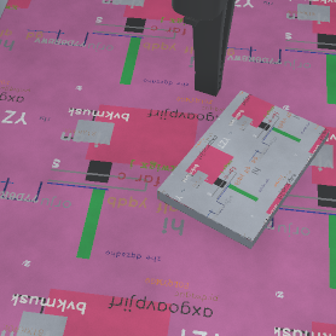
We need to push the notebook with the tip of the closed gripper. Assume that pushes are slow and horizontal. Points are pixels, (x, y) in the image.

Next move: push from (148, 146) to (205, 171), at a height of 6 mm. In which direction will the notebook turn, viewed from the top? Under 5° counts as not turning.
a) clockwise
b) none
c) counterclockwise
c

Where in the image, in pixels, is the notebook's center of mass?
(245, 163)
